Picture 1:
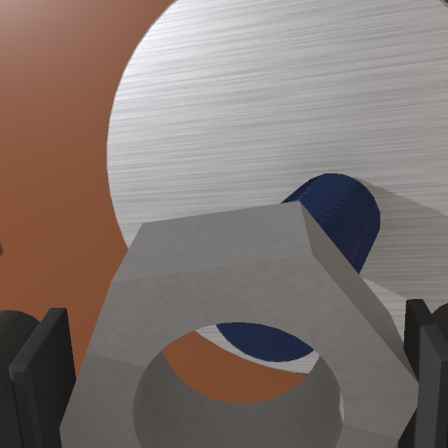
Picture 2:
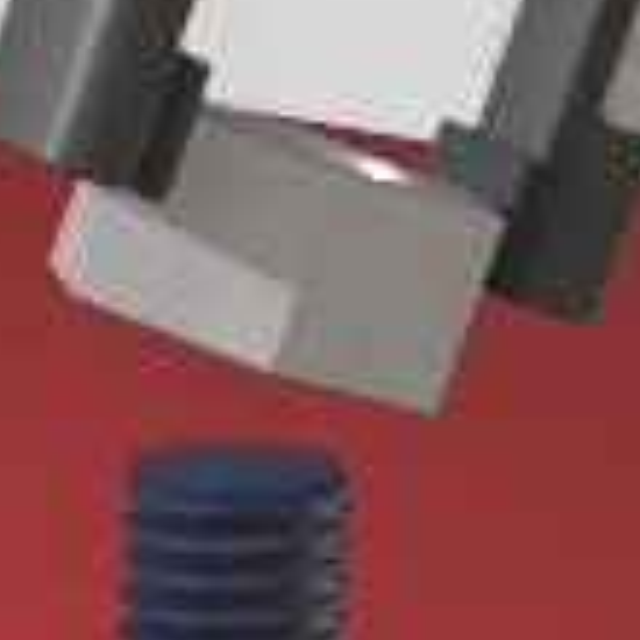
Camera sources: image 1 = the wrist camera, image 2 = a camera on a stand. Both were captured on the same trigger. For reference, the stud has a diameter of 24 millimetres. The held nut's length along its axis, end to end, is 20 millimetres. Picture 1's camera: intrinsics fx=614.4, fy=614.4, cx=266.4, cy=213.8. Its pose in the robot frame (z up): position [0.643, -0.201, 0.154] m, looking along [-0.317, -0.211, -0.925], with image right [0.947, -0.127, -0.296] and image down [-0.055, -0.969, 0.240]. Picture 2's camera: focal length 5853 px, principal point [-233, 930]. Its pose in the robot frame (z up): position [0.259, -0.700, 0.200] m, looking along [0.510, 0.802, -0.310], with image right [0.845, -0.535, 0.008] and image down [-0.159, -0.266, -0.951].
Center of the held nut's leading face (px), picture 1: [242, 332]
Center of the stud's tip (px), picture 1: [267, 301]
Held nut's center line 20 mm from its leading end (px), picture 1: [238, 414]
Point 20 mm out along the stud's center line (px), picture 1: [225, 354]
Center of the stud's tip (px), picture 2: [236, 464]
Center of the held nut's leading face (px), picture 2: [239, 338]
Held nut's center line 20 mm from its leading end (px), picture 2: [306, 149]
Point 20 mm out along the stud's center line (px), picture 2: [242, 269]
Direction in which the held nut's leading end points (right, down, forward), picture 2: [-0.32, 0.92, 0.22]
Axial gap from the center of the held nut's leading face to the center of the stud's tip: 12.9 mm
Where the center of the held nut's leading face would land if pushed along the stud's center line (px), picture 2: [235, 463]
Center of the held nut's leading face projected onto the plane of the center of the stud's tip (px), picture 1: [267, 300]

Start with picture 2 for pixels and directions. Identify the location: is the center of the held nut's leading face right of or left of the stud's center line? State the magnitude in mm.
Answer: Left, 0.1 mm

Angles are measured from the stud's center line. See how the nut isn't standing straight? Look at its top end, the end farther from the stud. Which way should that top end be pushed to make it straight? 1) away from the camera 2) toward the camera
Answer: 2

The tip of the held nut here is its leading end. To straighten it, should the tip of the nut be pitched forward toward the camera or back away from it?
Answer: The tip should be pitched back away from the camera.

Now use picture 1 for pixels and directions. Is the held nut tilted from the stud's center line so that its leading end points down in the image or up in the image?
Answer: Up
